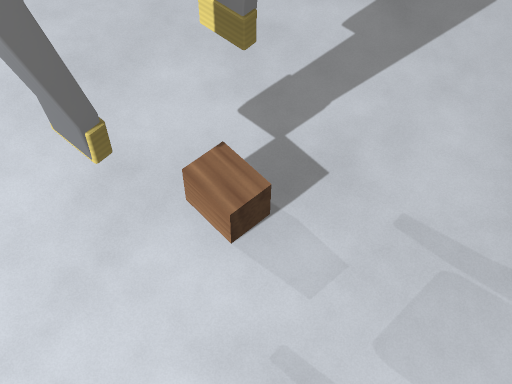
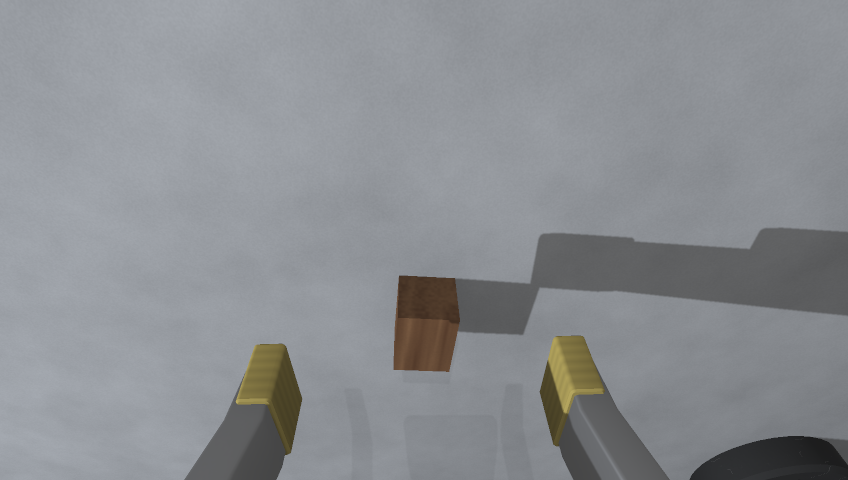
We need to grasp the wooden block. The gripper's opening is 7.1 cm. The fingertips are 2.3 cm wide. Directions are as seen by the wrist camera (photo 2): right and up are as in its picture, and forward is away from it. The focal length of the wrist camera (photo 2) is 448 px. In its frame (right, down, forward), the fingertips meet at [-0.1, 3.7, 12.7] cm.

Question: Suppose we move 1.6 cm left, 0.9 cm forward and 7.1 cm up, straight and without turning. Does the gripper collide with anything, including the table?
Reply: No.

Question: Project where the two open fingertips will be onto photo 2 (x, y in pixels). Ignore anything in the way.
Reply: [250, 128] and [485, 123]

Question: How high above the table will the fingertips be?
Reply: 0.7 cm

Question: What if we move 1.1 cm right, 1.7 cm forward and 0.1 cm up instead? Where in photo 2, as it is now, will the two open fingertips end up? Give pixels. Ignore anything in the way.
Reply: [344, 353] and [565, 346]
